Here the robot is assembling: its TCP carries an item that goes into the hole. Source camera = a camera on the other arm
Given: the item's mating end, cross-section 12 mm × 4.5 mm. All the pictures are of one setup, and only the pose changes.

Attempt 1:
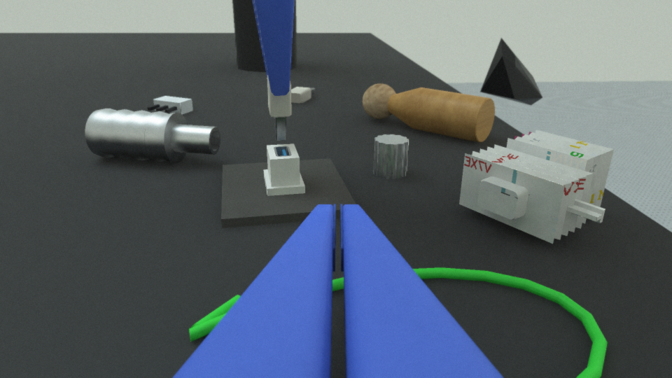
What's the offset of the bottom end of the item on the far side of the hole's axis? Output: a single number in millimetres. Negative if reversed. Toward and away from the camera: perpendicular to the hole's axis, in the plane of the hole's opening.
+10.1
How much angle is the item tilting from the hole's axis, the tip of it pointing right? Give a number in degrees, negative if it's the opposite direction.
-0.5
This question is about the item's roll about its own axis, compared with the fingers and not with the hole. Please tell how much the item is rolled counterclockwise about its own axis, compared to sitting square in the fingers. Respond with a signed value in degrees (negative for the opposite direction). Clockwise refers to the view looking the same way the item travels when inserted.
-0.2

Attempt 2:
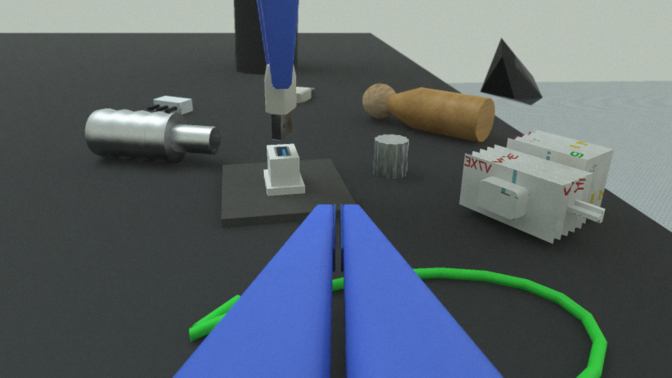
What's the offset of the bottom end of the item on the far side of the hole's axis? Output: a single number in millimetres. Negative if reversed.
-2.0
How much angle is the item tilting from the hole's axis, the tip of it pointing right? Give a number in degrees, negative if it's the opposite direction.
-0.3
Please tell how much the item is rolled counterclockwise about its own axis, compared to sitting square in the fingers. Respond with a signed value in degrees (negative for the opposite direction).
-30.2

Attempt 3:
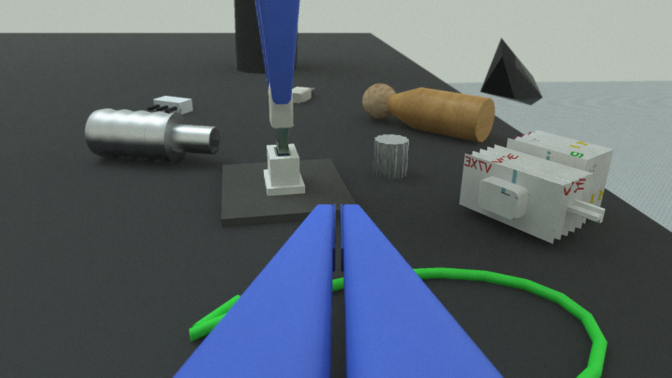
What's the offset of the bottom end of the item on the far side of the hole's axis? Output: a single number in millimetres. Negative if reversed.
0.0
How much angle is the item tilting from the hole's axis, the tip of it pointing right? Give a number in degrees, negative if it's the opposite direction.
0.0
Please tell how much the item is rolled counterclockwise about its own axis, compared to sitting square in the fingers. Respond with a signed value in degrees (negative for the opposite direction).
0.0

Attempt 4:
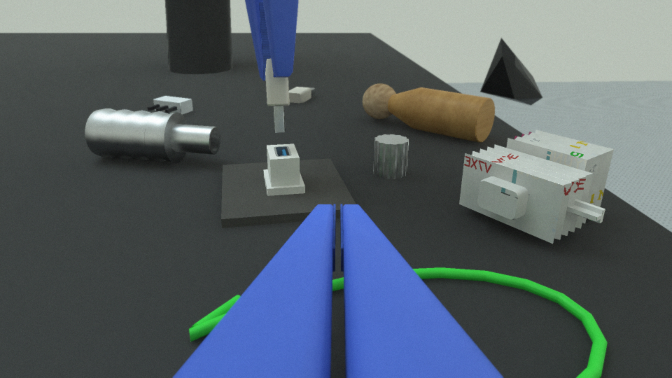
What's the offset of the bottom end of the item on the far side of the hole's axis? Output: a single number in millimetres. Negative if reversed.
+2.9
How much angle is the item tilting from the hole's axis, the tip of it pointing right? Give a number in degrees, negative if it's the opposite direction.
+1.2
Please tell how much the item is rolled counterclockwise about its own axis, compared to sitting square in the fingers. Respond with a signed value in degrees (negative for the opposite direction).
-18.9

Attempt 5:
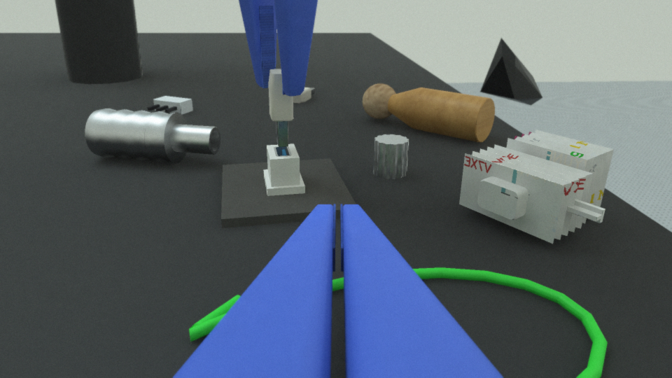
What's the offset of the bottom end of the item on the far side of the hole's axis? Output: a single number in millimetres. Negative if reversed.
-0.2
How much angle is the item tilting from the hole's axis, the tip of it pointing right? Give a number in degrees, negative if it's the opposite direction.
-0.3
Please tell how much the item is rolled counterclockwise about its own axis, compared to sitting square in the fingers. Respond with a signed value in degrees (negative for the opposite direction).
-26.9

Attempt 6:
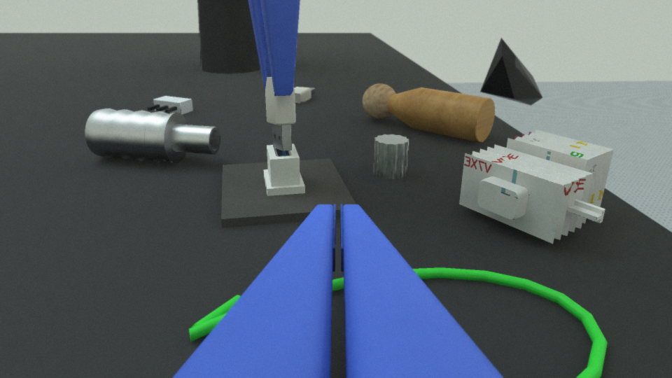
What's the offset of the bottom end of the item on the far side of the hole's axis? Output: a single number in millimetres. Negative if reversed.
0.0
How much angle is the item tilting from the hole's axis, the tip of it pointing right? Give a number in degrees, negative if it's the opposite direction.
+0.5
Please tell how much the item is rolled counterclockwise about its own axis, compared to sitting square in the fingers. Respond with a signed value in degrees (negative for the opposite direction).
+10.9

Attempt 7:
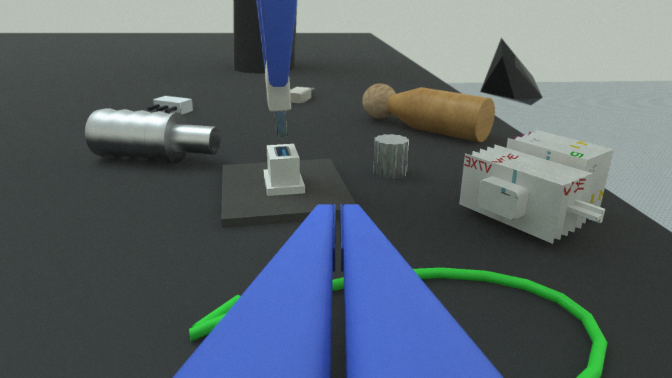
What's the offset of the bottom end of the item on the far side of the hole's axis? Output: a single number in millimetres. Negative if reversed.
+2.0
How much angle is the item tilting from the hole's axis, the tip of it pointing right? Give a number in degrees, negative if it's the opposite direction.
+2.2
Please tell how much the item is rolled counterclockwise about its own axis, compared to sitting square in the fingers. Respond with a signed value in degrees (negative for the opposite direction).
0.0

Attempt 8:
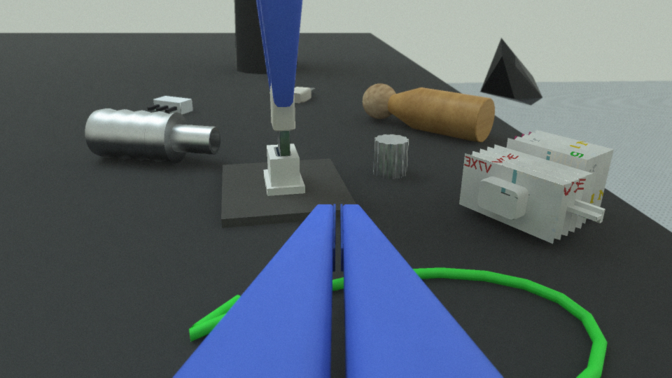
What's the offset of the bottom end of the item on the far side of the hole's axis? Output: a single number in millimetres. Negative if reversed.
-2.8
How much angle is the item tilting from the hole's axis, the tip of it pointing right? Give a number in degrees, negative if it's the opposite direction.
0.0
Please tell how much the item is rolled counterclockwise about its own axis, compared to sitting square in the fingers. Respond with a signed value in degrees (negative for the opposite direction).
0.0
